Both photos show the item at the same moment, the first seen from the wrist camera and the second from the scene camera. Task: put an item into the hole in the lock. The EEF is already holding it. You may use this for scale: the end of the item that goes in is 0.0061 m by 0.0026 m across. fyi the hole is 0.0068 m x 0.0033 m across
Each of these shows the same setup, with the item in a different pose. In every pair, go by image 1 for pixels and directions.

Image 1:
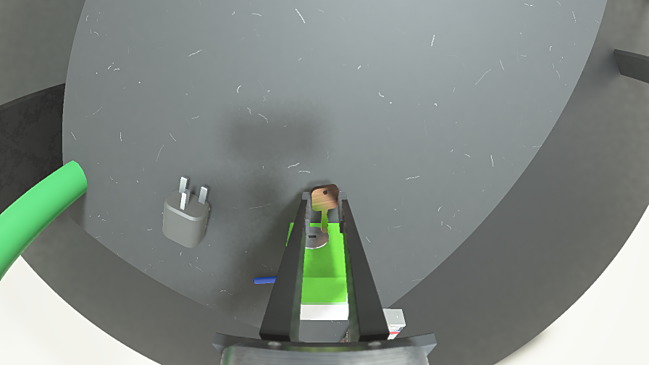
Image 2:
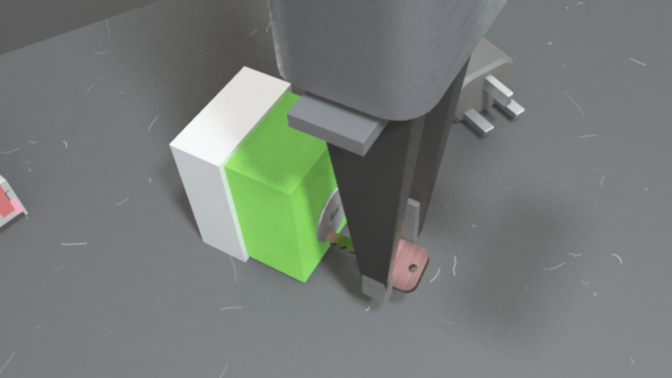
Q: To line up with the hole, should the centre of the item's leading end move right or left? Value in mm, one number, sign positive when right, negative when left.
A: -10.7

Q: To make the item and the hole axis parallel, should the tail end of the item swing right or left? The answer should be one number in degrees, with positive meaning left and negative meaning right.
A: 0

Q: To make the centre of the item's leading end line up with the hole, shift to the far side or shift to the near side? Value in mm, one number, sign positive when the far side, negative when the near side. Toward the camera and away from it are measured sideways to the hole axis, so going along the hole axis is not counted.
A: -3.0

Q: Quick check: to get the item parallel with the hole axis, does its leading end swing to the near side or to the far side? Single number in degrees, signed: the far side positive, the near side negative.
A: -6
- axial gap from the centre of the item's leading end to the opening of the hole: 2.2 mm

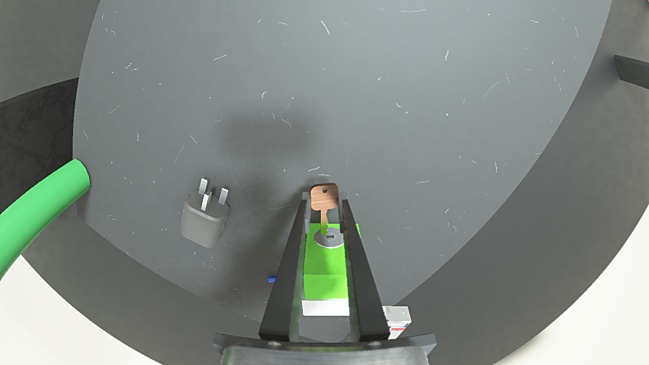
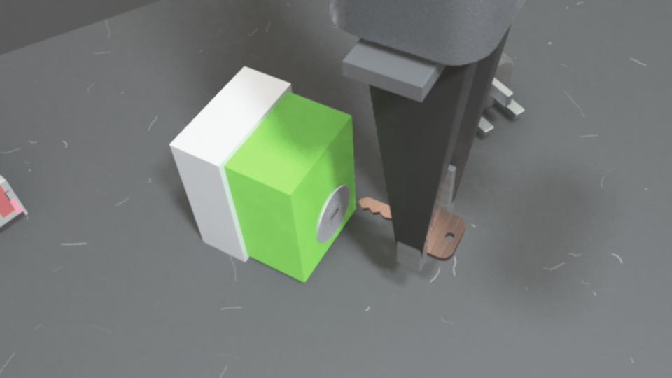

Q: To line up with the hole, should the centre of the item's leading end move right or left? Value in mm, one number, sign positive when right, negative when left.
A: +5.1

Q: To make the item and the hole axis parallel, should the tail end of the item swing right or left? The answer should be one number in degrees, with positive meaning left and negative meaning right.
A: -1

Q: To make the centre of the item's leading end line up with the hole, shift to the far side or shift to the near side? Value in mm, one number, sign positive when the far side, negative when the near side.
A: +9.7

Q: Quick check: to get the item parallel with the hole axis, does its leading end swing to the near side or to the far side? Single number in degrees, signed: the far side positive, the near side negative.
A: 0
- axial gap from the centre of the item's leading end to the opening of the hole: 10.5 mm

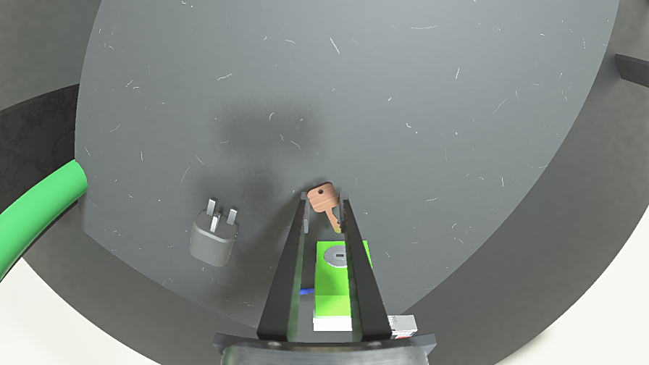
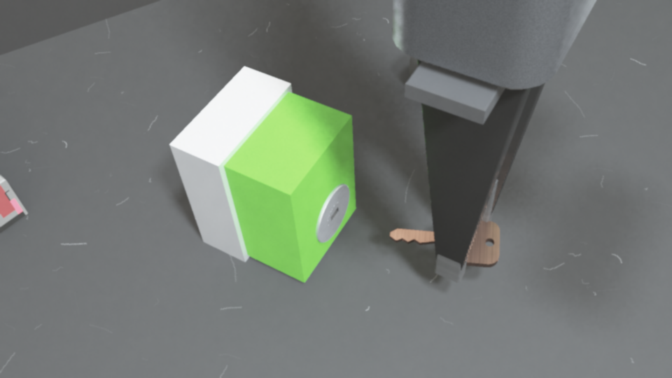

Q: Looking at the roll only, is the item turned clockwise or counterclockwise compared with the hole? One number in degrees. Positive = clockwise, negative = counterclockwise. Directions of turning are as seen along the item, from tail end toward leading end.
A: -9

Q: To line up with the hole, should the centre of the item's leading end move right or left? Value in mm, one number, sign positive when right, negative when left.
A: +1.3

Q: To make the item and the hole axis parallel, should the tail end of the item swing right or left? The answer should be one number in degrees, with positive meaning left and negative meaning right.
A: -21

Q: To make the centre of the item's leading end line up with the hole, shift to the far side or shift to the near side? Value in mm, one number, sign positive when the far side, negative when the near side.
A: +0.2

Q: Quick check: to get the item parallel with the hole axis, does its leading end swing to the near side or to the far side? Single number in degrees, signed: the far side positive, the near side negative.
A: -3
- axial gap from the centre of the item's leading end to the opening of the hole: 28.0 mm

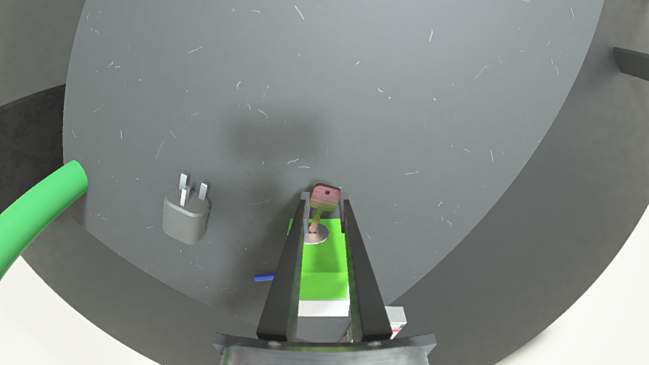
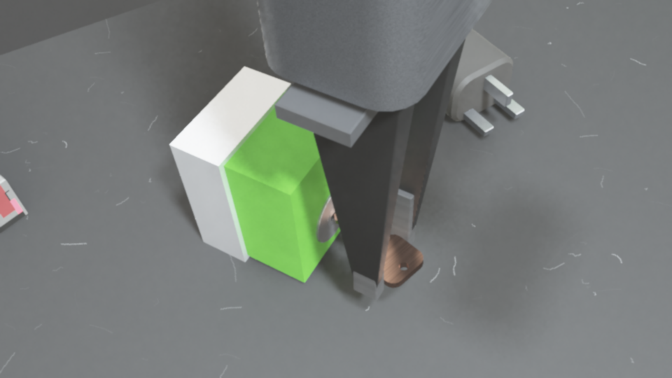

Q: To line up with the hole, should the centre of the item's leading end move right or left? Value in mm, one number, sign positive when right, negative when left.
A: 0.0

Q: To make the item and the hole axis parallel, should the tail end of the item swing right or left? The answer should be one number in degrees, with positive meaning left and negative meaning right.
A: +17

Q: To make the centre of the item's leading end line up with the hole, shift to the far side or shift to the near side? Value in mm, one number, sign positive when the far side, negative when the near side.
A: -0.3

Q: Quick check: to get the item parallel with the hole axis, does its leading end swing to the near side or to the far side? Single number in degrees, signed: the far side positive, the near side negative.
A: -6
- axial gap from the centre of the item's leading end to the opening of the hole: 0.5 mm

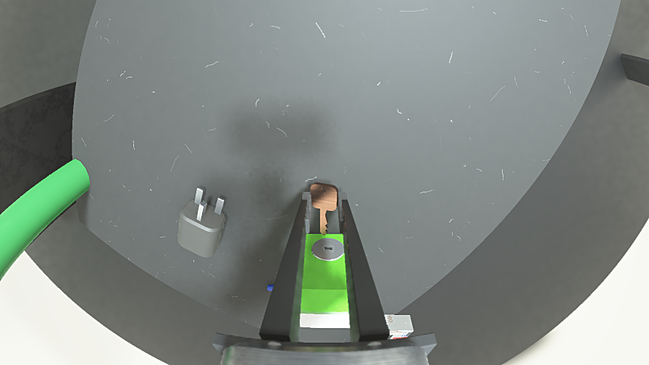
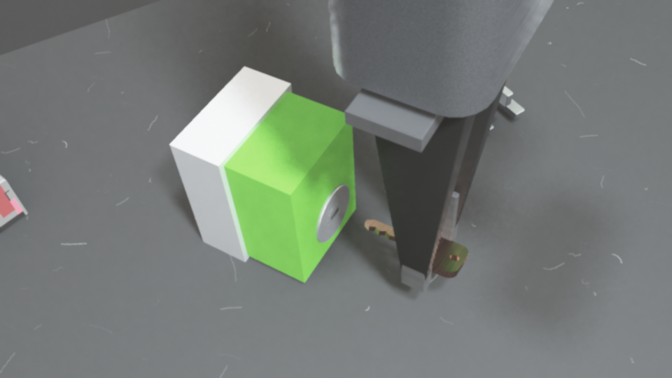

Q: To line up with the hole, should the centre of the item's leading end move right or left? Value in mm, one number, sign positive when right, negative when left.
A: +3.5

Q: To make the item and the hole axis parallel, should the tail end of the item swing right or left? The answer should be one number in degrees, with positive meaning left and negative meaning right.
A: 0

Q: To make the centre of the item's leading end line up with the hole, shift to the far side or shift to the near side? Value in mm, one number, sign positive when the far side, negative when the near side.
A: -1.8

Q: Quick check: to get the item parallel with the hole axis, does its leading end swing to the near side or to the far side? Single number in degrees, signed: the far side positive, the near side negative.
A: 0
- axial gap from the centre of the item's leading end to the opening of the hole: 14.4 mm

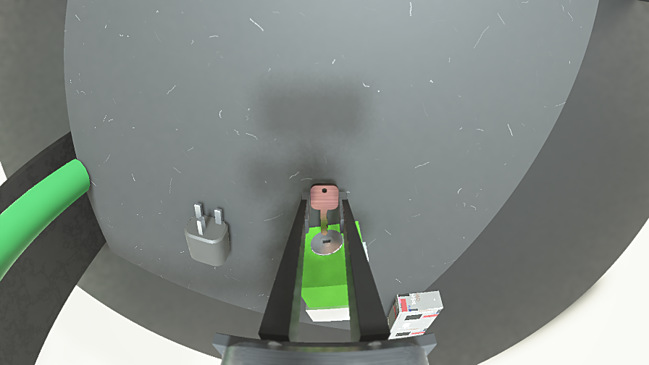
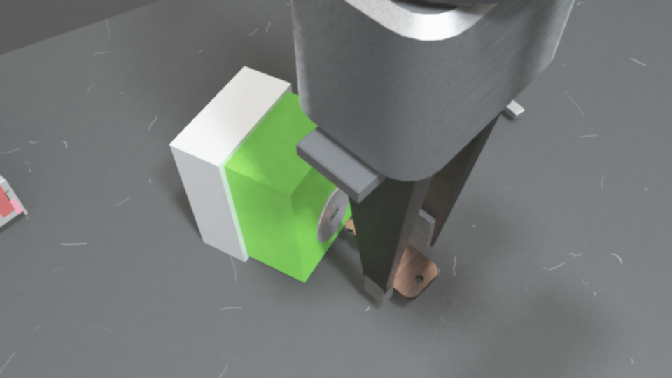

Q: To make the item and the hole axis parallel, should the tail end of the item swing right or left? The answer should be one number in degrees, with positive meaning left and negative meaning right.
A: +15

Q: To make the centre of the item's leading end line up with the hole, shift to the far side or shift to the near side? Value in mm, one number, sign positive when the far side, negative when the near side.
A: -3.1

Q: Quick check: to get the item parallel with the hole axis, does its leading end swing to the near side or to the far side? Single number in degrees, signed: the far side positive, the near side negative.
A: +2
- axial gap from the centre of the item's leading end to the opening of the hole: 5.7 mm
